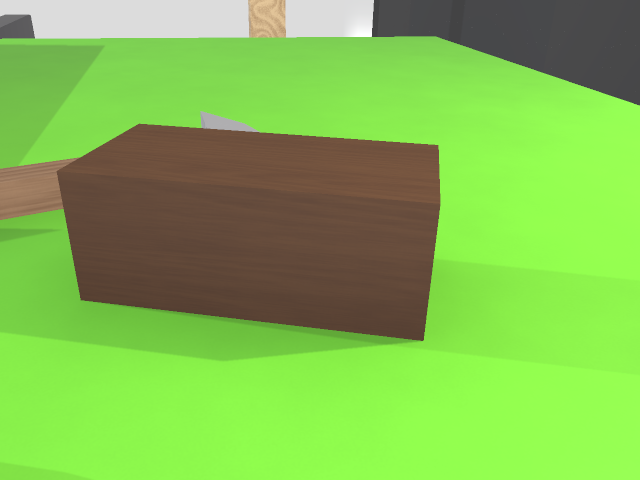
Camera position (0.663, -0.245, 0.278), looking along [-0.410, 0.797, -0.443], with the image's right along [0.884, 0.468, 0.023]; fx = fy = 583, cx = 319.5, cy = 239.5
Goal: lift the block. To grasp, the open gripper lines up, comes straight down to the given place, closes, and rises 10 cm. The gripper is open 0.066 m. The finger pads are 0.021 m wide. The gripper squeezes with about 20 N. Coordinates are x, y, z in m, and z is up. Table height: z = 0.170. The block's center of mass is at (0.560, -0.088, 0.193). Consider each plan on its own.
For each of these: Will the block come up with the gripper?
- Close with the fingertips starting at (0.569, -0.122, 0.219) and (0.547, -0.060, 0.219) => No
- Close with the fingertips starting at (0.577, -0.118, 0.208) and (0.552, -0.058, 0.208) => Yes
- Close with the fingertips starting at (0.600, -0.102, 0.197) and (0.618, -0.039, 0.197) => No
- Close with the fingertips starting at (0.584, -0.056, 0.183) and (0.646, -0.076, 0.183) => No
